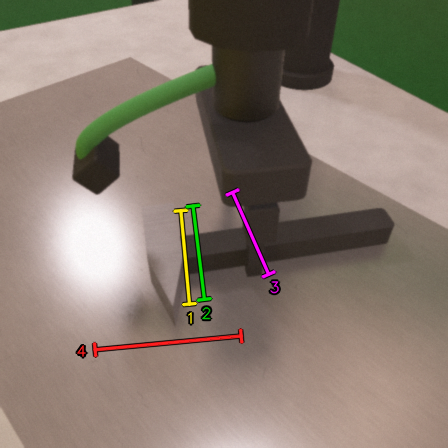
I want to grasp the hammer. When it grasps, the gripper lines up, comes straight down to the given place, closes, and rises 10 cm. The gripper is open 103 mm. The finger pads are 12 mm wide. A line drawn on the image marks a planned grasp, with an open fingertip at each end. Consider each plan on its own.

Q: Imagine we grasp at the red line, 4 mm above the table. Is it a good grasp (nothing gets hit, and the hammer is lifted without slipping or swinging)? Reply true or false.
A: false

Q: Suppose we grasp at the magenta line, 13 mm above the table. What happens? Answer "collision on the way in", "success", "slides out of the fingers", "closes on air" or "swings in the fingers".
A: swings in the fingers
